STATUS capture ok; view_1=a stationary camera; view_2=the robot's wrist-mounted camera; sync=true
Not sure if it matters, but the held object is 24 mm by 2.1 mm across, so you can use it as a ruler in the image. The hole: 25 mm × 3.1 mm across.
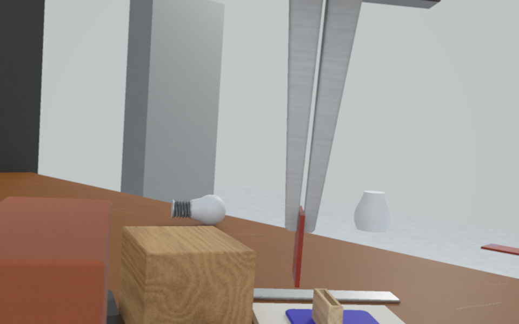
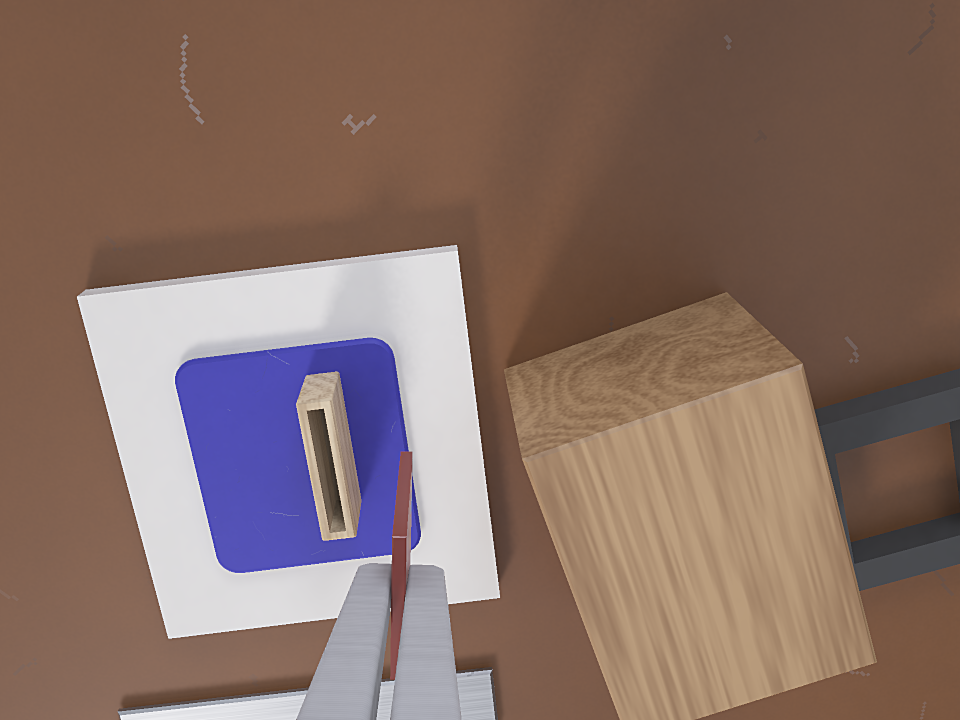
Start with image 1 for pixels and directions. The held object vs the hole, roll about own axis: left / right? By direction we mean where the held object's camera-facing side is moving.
left

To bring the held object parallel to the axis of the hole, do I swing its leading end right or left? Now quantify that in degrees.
1 degree right

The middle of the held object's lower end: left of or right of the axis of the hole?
left

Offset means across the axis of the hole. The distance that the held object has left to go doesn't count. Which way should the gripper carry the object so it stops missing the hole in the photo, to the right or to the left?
It should carry it to the right.

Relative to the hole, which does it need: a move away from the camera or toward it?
toward

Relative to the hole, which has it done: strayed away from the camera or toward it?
away

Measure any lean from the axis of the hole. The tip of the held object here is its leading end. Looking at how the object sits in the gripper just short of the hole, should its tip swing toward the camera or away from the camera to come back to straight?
Its tip should swing 3° toward the camera.

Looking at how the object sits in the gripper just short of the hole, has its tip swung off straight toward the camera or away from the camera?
Its tip has swung 3° away from the camera.
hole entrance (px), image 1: [327, 297]
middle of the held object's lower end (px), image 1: [295, 279]
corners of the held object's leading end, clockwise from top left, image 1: [292, 271], [296, 272], [299, 288], [294, 287]
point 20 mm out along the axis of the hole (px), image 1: [331, 252]
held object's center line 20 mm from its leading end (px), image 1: [299, 236]
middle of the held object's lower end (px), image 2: [405, 513]
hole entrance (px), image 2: [326, 472]
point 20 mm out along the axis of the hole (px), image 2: [314, 527]
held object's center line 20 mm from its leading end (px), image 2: [401, 569]
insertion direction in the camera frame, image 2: [-0.05, -0.34, 0.94]
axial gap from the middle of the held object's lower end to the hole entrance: 6 mm
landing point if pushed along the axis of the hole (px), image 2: [406, 497]
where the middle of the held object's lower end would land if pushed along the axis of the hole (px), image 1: [294, 291]
